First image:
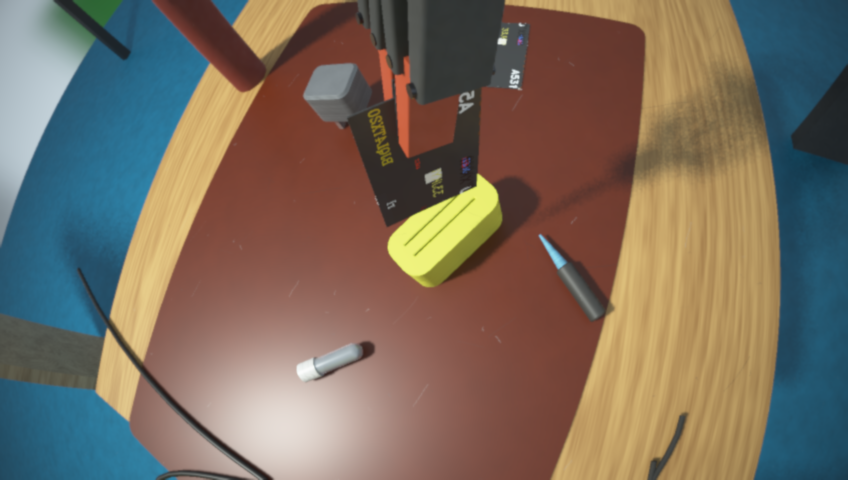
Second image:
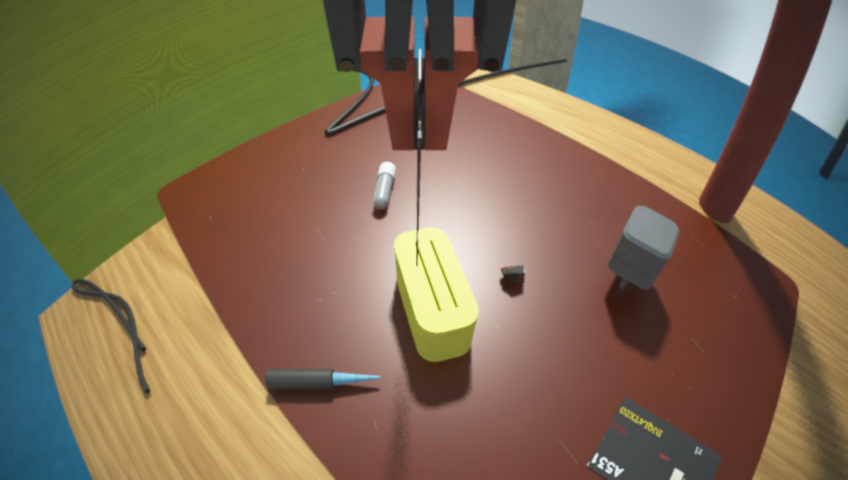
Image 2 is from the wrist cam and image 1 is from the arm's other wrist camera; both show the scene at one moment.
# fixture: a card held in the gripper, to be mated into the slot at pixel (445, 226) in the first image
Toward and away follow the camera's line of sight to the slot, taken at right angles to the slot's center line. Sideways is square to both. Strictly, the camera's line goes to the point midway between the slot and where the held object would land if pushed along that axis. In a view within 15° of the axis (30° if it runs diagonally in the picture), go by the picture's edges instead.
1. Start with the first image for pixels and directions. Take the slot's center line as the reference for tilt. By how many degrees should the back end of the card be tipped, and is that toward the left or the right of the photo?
12°, toward the left.
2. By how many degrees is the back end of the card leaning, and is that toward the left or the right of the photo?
12°, toward the right.
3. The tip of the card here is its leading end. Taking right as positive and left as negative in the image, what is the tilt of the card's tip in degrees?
-12°
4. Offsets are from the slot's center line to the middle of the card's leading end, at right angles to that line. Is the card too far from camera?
No
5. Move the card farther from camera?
Yes
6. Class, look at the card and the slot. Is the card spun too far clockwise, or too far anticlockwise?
clockwise
